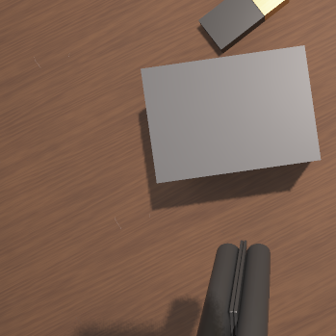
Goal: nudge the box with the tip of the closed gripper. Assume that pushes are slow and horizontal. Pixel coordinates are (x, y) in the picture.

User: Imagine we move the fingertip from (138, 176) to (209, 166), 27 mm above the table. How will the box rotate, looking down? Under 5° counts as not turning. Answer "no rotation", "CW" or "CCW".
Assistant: CCW
